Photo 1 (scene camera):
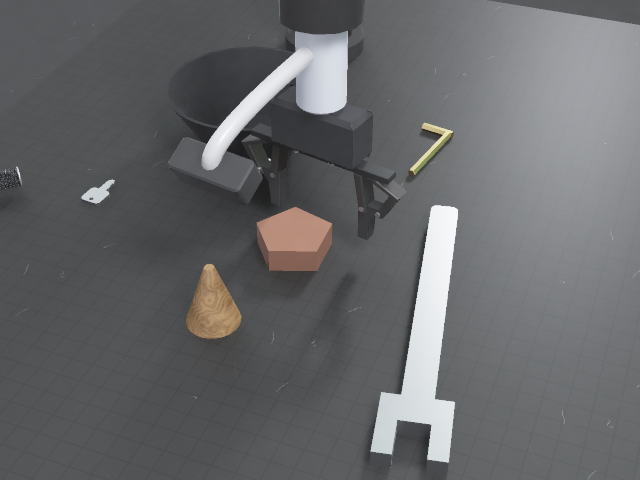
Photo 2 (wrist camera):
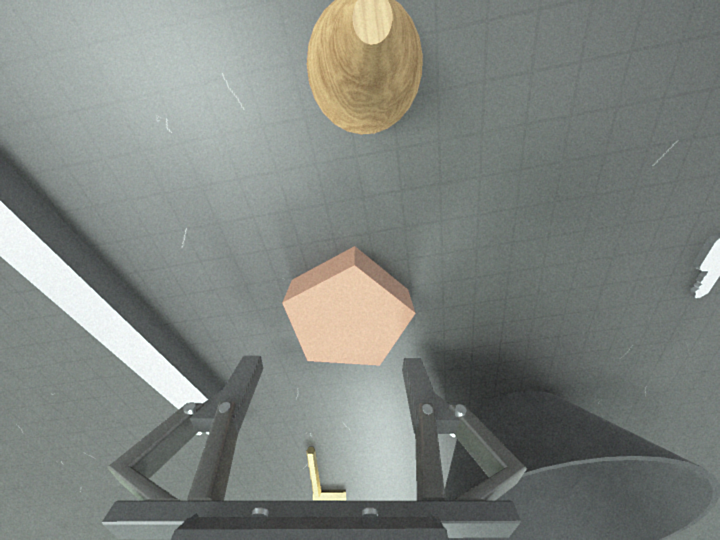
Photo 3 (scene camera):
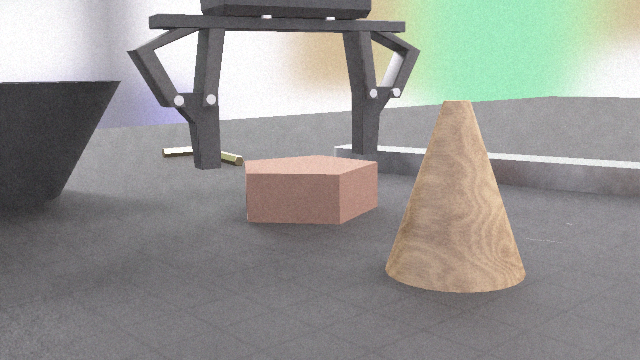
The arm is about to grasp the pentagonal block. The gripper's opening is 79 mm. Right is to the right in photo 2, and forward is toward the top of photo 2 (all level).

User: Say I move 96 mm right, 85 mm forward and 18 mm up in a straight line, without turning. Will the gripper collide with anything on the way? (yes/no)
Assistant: no
